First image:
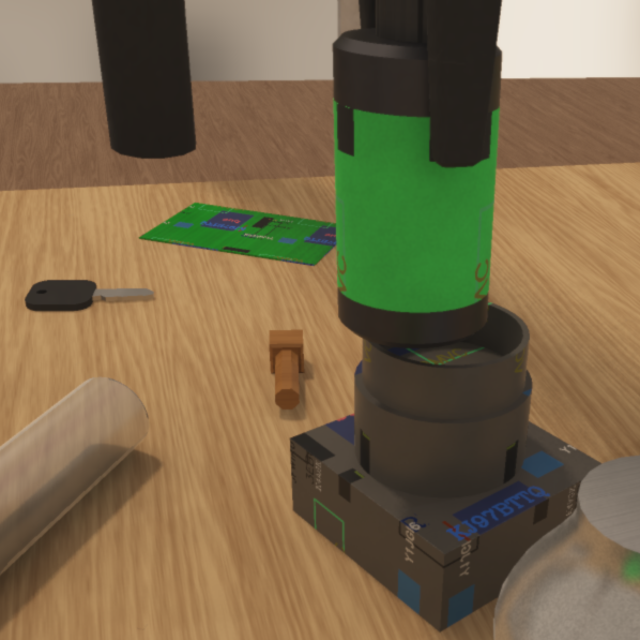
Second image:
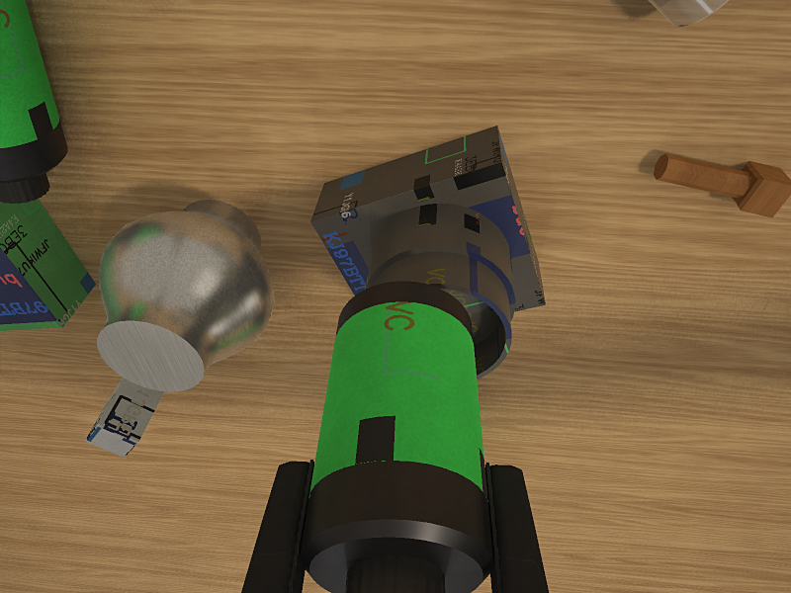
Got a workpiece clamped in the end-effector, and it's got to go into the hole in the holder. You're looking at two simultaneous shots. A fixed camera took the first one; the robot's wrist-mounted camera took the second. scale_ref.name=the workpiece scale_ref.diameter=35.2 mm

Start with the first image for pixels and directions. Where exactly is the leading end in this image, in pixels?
(413, 321)
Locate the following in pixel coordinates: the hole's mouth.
(446, 328)
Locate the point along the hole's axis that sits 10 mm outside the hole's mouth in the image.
(448, 292)
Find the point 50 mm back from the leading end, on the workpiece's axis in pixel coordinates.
(417, 103)
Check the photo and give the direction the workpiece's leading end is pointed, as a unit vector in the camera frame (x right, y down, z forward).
[-0.05, 0.88, 0.47]
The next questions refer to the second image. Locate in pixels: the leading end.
(404, 326)
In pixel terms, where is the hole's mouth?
(437, 339)
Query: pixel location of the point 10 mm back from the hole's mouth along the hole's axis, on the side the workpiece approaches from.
(436, 365)
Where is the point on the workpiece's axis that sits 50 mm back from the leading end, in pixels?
(398, 506)
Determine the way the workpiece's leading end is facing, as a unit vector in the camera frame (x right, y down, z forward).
[0.04, -0.67, 0.74]
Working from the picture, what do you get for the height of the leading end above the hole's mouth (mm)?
7.4 mm
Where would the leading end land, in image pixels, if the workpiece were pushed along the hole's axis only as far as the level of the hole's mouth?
(406, 307)
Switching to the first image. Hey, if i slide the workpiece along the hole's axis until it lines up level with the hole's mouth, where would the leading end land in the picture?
(412, 349)
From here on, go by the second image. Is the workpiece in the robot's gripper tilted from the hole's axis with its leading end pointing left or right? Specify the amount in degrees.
Left, 3°
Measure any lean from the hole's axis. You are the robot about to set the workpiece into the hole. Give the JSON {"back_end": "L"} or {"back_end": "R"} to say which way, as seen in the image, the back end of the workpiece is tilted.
{"back_end": "R"}
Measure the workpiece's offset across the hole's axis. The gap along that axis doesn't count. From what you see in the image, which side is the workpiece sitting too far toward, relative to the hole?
The left
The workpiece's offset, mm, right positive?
-9.2 mm
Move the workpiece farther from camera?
Yes
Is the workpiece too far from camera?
No
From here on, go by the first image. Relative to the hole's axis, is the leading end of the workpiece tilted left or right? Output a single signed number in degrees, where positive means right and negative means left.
1
